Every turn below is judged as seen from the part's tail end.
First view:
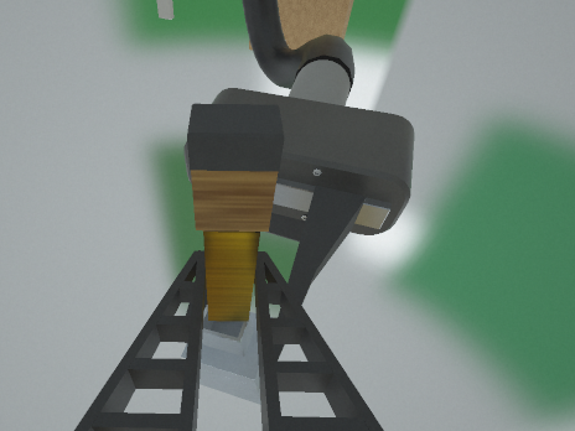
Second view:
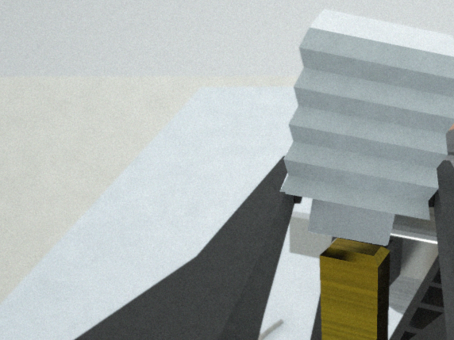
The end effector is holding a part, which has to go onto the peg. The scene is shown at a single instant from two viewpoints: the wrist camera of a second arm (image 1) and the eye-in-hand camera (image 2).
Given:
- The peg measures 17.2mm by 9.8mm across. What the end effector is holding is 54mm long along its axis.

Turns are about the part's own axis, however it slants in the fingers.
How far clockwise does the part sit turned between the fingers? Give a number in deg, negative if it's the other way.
0
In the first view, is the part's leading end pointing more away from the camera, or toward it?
Toward
